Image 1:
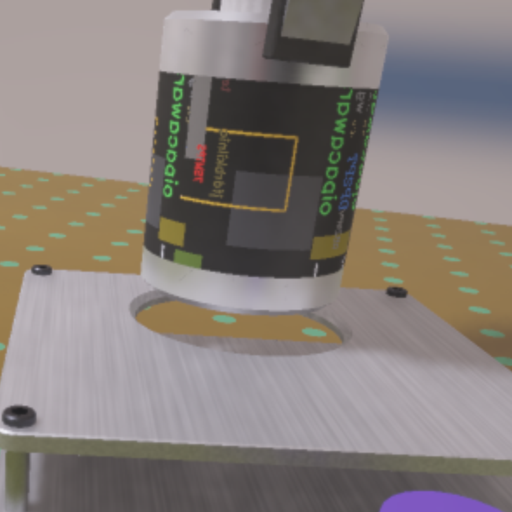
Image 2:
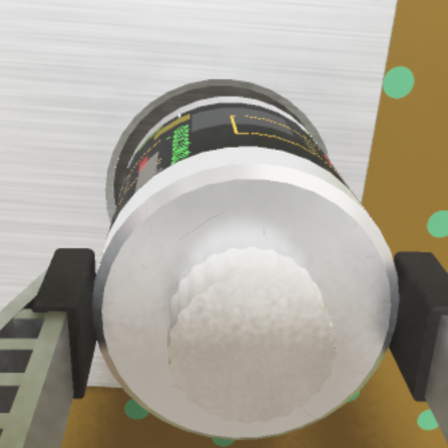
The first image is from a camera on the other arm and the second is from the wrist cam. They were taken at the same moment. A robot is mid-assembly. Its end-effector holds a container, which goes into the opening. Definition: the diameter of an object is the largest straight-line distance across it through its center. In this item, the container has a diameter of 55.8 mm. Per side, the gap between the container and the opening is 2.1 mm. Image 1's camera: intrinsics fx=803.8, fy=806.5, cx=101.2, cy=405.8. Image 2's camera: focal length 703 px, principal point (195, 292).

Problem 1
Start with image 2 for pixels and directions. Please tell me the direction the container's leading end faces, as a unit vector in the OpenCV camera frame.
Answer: [-0.01, -0.42, 0.91]
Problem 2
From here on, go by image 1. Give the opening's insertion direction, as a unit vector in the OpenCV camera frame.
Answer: [-0.07, 0.91, 0.41]
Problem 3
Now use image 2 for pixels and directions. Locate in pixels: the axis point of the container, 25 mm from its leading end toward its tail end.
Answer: (231, 234)
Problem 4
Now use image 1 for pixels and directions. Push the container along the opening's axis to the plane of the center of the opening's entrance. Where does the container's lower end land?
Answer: (233, 314)
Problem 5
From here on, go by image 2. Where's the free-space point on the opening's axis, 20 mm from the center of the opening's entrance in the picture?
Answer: (222, 220)
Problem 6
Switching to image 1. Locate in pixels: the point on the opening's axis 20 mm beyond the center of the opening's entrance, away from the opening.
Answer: (249, 247)
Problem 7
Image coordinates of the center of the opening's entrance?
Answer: (238, 316)
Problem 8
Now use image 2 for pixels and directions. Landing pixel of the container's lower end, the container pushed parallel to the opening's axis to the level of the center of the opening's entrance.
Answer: (225, 192)
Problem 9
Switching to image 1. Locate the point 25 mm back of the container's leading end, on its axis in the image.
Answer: (249, 198)
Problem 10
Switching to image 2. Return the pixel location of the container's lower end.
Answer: (226, 201)
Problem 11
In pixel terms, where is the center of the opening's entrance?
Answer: (219, 197)
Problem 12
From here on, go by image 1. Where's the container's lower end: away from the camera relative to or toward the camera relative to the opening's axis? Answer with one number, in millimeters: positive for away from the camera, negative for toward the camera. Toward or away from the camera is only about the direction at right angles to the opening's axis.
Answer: 1.0
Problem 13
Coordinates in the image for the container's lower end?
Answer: (237, 287)
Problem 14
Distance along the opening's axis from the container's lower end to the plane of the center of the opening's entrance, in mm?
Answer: 8.2 mm
